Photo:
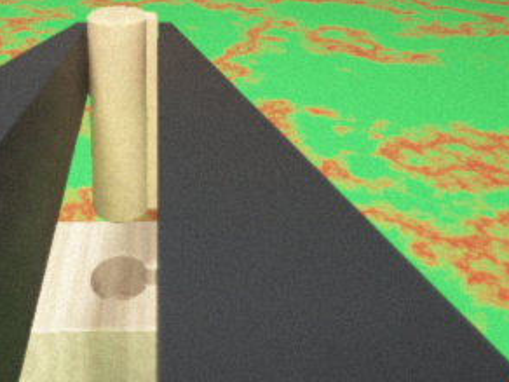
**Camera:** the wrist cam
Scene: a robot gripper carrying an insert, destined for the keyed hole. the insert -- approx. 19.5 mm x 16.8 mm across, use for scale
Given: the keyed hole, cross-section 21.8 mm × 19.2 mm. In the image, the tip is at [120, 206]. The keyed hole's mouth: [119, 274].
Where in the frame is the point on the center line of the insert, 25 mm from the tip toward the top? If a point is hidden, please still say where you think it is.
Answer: [119, 129]

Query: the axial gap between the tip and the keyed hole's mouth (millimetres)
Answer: 31.6

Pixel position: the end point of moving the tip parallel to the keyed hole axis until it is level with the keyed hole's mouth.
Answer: [121, 298]

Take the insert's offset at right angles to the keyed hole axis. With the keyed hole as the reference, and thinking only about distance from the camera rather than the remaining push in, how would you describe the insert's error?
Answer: Closer to the camera than the target
